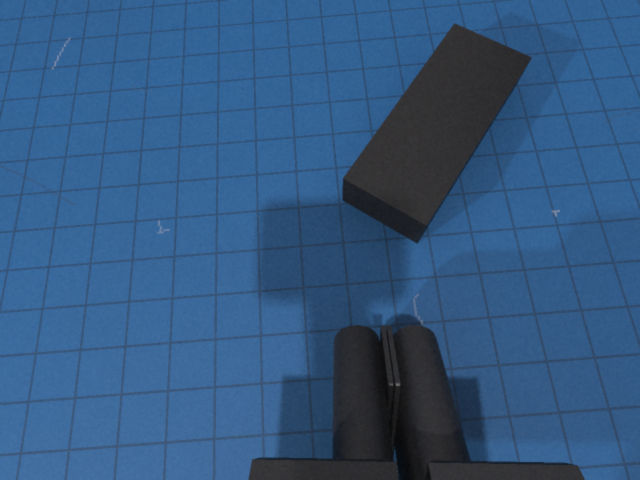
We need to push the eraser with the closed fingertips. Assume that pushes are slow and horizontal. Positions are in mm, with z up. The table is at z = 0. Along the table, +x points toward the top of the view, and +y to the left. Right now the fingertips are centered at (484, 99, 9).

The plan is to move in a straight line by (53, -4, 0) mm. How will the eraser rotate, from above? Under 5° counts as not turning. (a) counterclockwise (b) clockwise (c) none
b
